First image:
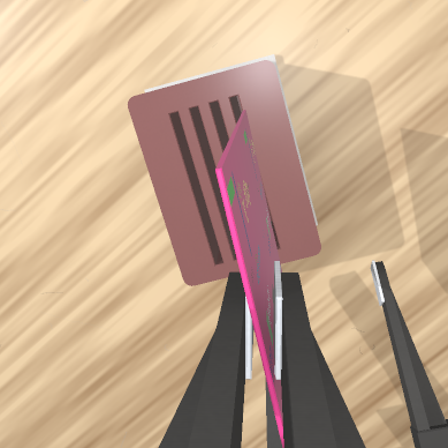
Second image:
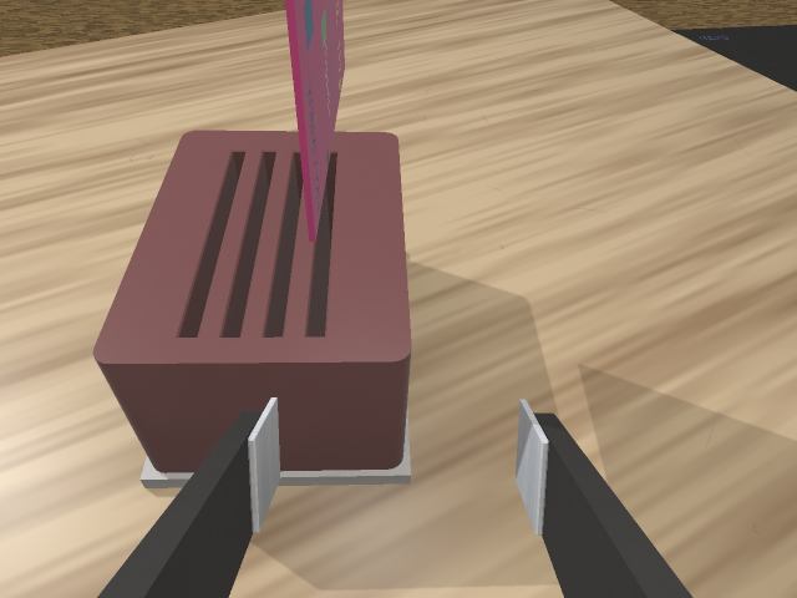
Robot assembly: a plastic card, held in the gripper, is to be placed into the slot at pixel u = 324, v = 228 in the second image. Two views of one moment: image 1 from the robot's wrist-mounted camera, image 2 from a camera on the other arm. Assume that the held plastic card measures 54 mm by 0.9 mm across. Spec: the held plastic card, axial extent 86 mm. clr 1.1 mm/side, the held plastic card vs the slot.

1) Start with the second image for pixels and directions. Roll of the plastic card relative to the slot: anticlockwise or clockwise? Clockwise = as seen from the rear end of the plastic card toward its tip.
Clockwise
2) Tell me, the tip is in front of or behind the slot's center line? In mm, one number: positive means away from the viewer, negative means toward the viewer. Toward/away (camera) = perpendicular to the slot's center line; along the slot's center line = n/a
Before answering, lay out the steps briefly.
The second image: tip at [330, 139], slot at [324, 228]
The first image: tip at [263, 196], slot at [255, 175]
Let g be the gap along the axis, d the offset away from the second image's camera, and s the offset to the right in the second image
s ≈ 2.2 mm
In the second image it looks 15.0 mm out along the axis: 0.78 g + 0.63 d - 0.01 s = 15.0
In the first image it looks 6.1 mm out along the axis: 0.22 g - 0.88 d - 0.42 s = 6.1
Solving: g = 21.4 mm, d = -2.6 mm
Answer: -2.6
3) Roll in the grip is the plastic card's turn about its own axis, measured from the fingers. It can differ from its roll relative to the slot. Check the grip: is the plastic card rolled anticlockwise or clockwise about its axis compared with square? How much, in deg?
Anticlockwise, 13°
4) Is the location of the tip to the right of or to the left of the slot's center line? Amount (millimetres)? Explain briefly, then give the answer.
Tip at [330, 139], slot at [324, 228]
Gap along the axis ≈ 21.5 mm
Pushed straight in, it lands at [336, 236]
Its miss has a component of 10.9 px to the right
Scale that way ≈ 5.08 px/mm
Offset = 10.9 / 5.08 = 2.1 mm
Answer: Right, 2.1 mm
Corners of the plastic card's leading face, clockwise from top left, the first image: [244, 114], [247, 114], [282, 273], [279, 273]
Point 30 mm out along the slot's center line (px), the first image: [253, 198]
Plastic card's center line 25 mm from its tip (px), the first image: [263, 221]
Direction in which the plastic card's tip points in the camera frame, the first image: [0.00, -0.21, 0.98]
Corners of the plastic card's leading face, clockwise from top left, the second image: [339, 71], [344, 71], [316, 236], [310, 236]
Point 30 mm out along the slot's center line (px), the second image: [313, 85]
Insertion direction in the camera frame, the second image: [-0.03, 0.69, 0.72]
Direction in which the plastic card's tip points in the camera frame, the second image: [-0.03, 0.69, 0.72]
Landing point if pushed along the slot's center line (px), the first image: [264, 180]
